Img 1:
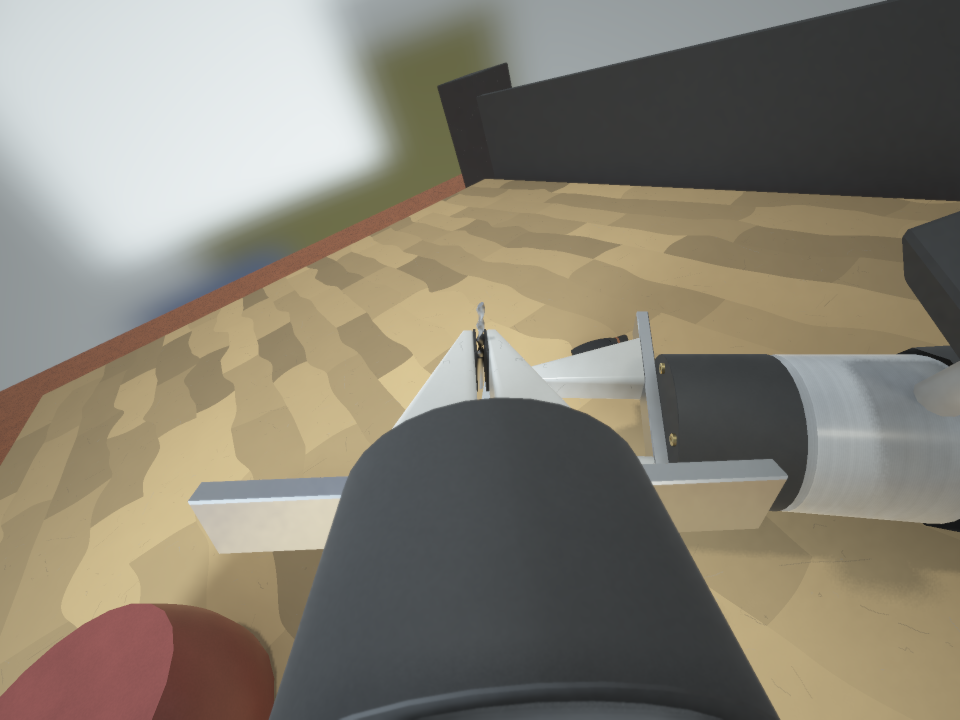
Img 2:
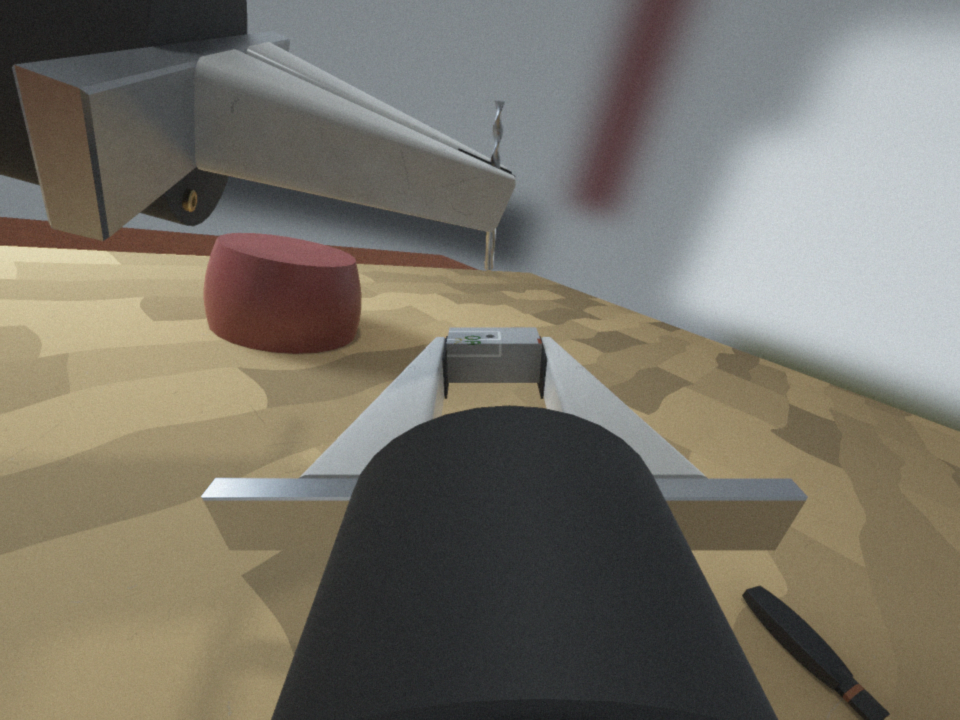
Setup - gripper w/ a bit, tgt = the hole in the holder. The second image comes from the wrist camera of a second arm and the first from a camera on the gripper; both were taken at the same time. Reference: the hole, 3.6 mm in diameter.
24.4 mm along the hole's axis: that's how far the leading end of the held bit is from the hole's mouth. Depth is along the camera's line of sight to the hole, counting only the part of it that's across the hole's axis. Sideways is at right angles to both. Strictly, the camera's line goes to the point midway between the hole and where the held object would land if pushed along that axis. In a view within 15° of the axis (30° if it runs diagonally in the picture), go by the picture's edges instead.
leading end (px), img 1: (479, 386)
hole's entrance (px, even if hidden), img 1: (498, 412)
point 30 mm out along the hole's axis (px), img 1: (481, 378)
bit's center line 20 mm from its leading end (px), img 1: (479, 358)
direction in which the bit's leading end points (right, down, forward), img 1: [-0.01, 0.61, 0.79]
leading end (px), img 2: (488, 268)
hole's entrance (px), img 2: (490, 336)
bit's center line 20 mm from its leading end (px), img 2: (492, 211)
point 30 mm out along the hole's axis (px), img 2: (491, 253)
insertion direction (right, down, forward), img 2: [0.00, 0.90, 0.43]
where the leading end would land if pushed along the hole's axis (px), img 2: (488, 333)
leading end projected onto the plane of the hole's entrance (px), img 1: (493, 413)

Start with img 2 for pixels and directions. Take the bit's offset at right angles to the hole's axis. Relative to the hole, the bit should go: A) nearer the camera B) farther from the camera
A

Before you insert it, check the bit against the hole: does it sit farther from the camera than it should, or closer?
Farther

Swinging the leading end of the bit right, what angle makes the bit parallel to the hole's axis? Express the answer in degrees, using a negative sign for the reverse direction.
3

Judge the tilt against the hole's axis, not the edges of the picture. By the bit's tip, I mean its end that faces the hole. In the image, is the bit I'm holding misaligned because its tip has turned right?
No

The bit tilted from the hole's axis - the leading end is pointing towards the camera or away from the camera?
away

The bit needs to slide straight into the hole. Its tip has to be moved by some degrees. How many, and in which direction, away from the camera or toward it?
16 degrees, toward the camera.

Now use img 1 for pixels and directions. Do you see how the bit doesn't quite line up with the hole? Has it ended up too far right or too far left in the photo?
It's ended up too far left.

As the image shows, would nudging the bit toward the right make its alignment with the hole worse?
No
